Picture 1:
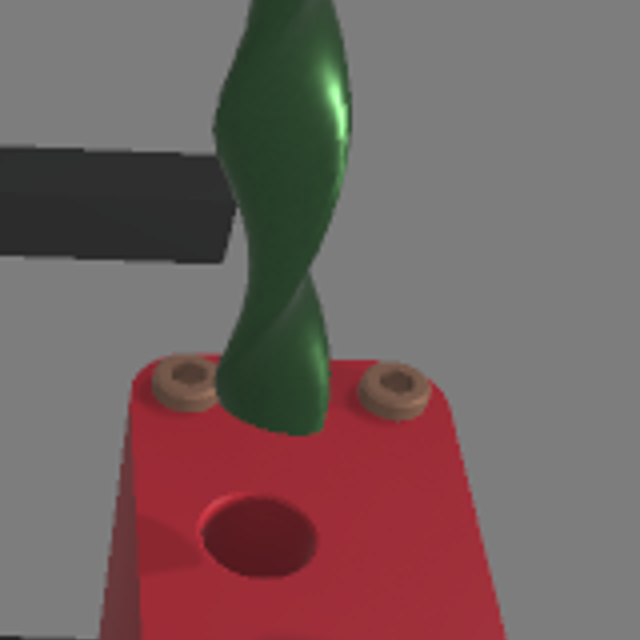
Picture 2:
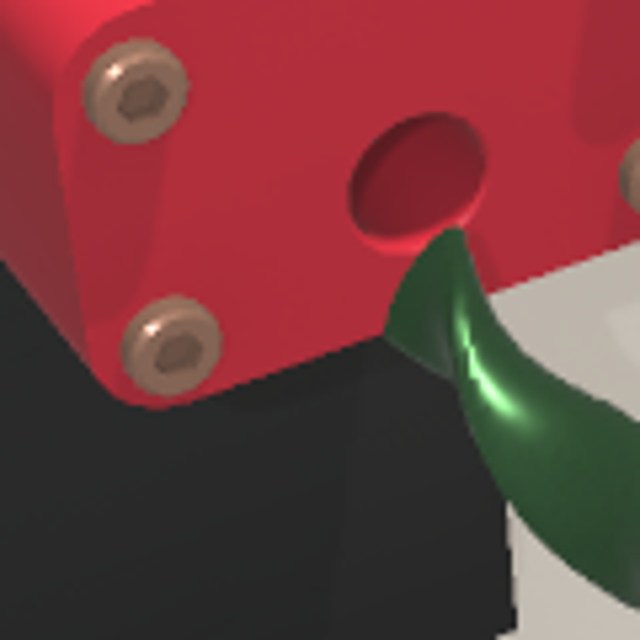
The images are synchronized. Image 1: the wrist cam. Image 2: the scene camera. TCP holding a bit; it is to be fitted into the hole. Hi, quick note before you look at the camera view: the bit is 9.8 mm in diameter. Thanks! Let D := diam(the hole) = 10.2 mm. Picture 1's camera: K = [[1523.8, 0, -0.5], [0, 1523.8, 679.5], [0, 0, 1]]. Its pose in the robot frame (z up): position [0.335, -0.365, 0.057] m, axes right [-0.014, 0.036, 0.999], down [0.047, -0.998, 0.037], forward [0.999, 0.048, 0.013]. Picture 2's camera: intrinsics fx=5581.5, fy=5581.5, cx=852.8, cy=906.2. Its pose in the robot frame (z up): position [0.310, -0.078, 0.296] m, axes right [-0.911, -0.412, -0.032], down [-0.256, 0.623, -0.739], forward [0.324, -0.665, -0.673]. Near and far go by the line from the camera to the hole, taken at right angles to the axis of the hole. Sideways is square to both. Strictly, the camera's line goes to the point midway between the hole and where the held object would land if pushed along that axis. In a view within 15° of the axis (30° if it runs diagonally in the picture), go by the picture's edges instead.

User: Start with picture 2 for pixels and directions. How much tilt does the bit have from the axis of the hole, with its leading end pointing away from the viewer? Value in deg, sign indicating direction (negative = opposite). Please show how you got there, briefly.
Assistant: Leading end at [425, 285]
20 mm back along its center line: [581, 473]
If it were straight, that would be at [566, 443]
The difference has a component of 34.6 px away from the viewer
At about 11.42 px/mm, that's 34.6 / 11.42 = 3.0 mm
Its back end leans asin(3.0 / 20) = 9° that way, so its leading end points toward the viewer
=> -9
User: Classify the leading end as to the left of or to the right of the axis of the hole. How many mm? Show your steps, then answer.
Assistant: Leading end at [425, 285], hole at [418, 183]
Gap along the axis ≈ 10.3 mm
Pushed straight in, it lands at [356, 208]
Its miss has a component of 62.6 px to the left
Scale that way ≈ 14.99 px/mm
Offset = 62.6 / 14.99 = 4.2 mm
=> Left, 4.2 mm
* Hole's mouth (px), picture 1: [257, 534]
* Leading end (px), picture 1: [270, 412]
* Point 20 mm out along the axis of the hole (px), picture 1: [299, 358]
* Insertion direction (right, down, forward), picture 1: [-0.03, 0.62, 0.78]
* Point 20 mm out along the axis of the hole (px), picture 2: [557, 335]
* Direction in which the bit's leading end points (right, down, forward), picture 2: [-0.54, -0.66, 0.53]
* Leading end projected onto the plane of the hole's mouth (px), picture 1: [251, 497]
